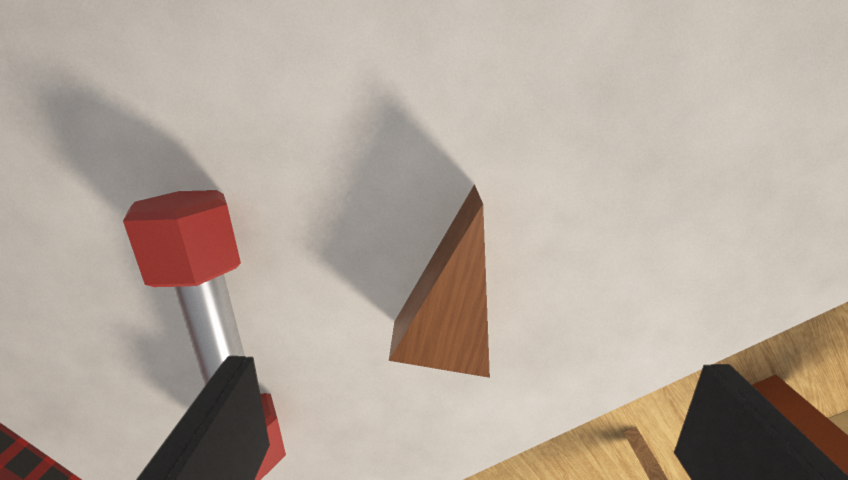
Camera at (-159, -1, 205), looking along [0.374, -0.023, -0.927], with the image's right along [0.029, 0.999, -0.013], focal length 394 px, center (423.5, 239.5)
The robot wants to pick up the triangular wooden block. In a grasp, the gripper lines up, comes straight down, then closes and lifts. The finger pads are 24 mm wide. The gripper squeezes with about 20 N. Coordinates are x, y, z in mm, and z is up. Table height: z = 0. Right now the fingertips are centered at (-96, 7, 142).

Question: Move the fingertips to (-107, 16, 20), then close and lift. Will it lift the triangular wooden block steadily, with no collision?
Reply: Yes

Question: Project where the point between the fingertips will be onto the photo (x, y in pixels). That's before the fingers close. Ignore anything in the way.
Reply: (466, 195)

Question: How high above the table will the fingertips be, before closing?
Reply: 20 mm

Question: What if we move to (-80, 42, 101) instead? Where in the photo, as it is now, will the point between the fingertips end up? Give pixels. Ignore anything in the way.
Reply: (569, 344)

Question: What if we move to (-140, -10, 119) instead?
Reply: (389, 173)
